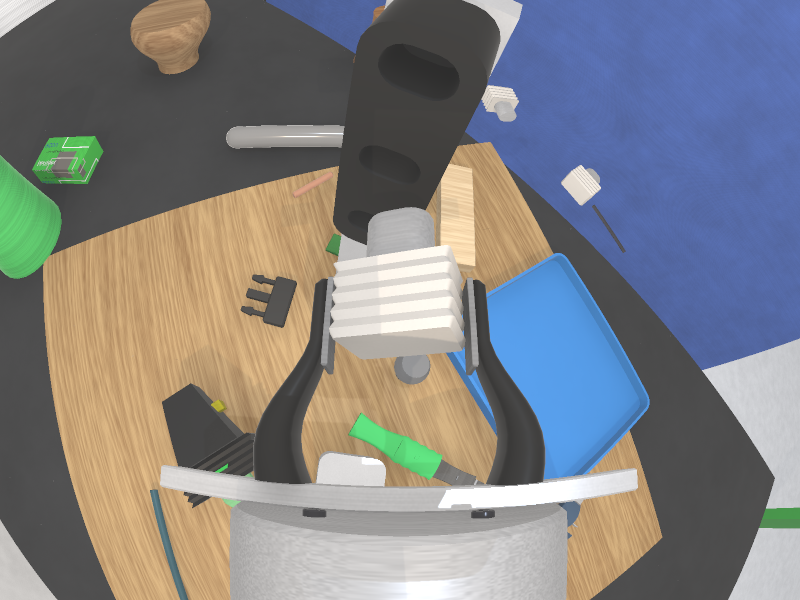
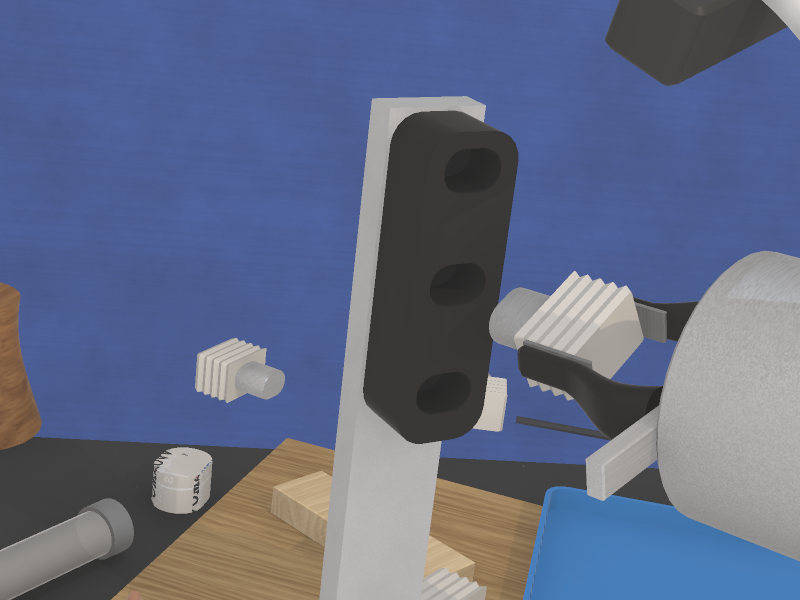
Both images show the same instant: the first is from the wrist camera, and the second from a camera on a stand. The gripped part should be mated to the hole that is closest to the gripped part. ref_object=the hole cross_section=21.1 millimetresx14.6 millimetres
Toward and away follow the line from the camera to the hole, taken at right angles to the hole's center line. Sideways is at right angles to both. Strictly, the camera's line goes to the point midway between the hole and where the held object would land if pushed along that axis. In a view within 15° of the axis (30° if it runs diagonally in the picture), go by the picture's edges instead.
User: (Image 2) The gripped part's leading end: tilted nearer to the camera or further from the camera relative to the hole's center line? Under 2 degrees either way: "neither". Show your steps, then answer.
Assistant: Leading end at (508, 314)
30 mm back along its center line: (584, 338)
If it were straight, that would be at (562, 350)
The difference has a component of 14.5 px further from the camera
At about 2.39 px/mm, that's 14.5 / 2.39 = 6.1 mm
Its back end leans asin(6.1 / 30) = 12° that way, so its leading end points nearer to the camera
=> Nearer
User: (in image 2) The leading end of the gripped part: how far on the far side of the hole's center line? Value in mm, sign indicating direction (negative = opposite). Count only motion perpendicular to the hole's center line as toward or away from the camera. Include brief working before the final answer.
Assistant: Image 2: leading end at (508, 314), hole at (458, 285)
Image 1: leading end at (400, 222), hole at (389, 165)
Let g be the gap along the axis, d the offset away from image 2's camera, and s the offset downward in image 2
s ≈ -1.1 mm
In image 2 it looks 18.6 mm out along the axis: 0.63 g + 0.78 d = 18.6
In image 1 it looks 10.7 mm across the axis (right is positive): 0.89 d - 0.45 s = 10.7
Solving: g = 15.3 mm, d = 11.5 mm
=> 11.5
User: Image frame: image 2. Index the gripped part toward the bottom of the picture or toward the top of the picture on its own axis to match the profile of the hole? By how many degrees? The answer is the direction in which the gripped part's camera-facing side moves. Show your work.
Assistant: Across its leading end, its midline runs from (490, 333) to (525, 295)
Matched to the hole, that would run from (488, 320) to (527, 309)
So it's rolled about 30° toward the bottom of the picture
=> 30 degrees up
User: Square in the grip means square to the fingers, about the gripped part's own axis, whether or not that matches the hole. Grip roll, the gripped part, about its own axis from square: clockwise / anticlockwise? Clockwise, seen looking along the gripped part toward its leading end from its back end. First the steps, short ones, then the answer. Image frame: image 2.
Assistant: Across its leading end, its midline runs from (490, 333) to (525, 295)
Square in the fingers, that would run from (488, 326) to (527, 303)
So it's rolled about 17° anticlockwise
=> Anticlockwise
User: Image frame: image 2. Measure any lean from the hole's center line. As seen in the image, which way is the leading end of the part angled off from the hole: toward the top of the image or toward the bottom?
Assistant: bottom
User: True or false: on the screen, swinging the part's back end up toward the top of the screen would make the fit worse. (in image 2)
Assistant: True
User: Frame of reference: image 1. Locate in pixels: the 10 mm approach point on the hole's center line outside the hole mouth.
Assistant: (378, 188)
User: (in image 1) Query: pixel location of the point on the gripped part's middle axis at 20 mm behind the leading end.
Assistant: (400, 279)
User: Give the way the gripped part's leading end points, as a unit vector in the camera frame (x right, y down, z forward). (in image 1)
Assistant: [0.01, -0.91, 0.41]
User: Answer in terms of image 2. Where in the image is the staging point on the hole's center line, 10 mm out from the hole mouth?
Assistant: (474, 296)
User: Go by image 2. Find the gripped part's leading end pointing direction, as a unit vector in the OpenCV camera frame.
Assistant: [-0.73, -0.24, 0.64]
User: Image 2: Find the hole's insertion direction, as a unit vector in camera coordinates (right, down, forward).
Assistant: [-0.49, -0.36, 0.79]
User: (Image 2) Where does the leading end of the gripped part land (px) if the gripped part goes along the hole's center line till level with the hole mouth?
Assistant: (482, 297)
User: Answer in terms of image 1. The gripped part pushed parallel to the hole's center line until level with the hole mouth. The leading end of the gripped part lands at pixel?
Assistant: (415, 186)
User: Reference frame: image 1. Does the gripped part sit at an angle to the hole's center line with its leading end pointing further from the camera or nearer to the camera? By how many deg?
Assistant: 5 degrees further
